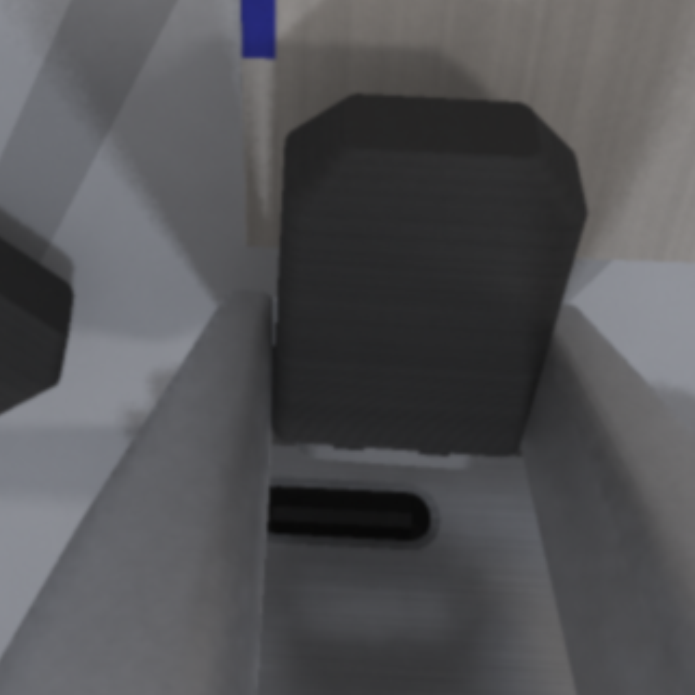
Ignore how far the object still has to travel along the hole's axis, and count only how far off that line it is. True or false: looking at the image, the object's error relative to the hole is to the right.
True
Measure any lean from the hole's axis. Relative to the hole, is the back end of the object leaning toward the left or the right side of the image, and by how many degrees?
Toward the right side, 2 degrees
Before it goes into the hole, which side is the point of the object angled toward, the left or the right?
It's angled toward the left.
